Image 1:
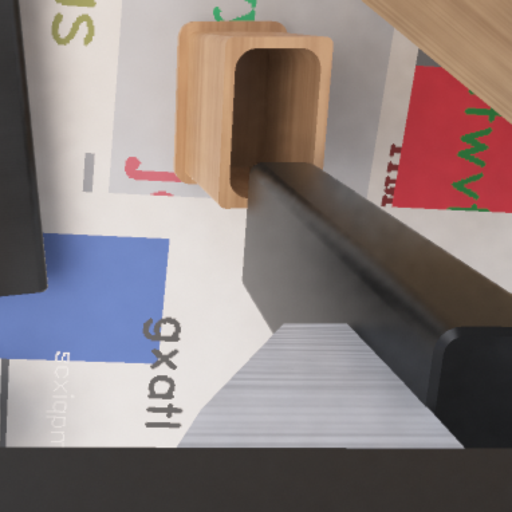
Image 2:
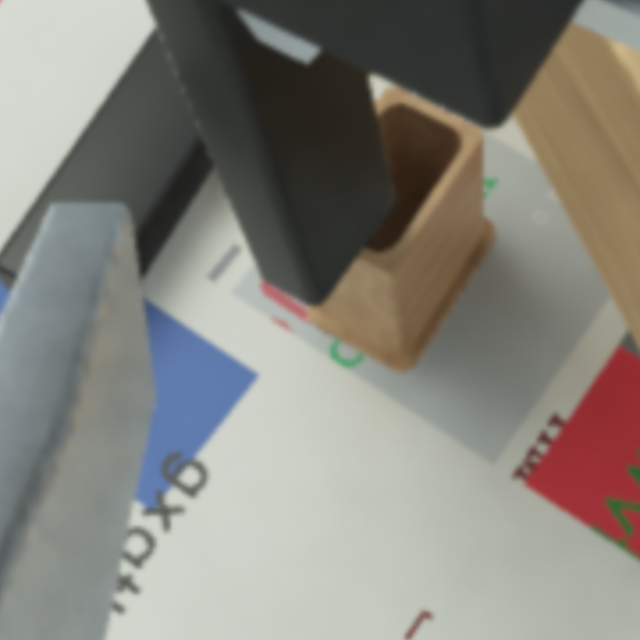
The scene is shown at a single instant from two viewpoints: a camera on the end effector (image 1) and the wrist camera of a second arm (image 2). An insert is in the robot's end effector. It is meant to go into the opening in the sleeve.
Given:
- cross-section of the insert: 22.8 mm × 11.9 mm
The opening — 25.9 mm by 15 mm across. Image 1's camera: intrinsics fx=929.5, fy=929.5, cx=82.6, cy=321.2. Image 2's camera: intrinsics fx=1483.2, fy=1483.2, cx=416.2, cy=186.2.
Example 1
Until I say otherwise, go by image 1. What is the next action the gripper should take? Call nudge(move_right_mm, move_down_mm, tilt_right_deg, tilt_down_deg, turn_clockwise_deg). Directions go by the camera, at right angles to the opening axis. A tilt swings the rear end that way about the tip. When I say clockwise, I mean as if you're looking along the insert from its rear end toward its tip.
nudge(-0.1, -16.7, 4, 0, -1)
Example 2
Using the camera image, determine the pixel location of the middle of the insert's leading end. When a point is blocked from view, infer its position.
[279, 227]
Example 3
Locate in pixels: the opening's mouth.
[274, 125]
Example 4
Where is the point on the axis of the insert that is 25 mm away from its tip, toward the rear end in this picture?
[314, 265]
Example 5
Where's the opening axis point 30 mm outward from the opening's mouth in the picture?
[328, 150]
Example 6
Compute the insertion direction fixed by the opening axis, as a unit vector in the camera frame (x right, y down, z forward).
[-0.07, -0.32, 0.94]
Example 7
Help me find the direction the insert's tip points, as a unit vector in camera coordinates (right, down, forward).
[-0.01, -0.32, 0.95]
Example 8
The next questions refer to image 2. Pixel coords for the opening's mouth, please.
[389, 175]
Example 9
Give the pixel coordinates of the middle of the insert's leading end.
[329, 236]
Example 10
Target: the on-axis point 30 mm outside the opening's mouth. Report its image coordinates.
[376, 75]
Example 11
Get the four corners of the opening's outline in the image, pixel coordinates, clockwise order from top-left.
[392, 96], [470, 135], [386, 260], [306, 217]
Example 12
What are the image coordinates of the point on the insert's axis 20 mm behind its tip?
[308, 169]
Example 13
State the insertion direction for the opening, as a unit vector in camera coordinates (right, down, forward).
[0.05, 0.47, 0.88]
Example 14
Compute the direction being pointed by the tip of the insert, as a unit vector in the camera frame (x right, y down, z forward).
[0.10, 0.50, 0.86]
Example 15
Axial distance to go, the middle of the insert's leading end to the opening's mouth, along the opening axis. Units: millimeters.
7.1 mm
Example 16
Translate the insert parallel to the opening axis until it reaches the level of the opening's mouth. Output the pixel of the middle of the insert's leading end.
[333, 257]
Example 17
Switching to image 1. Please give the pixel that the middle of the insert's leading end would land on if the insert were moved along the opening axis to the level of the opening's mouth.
[268, 218]
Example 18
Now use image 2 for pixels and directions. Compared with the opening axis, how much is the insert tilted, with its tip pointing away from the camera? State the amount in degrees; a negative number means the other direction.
-3
